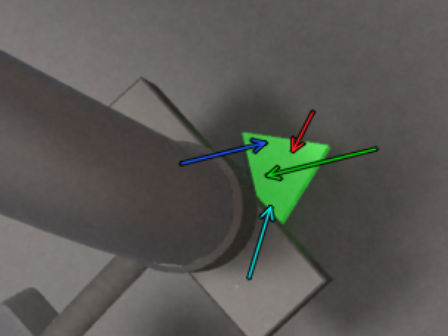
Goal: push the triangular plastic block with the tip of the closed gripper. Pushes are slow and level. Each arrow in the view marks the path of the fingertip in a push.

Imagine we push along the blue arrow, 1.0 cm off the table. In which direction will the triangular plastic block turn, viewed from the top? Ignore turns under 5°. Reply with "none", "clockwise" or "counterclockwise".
clockwise
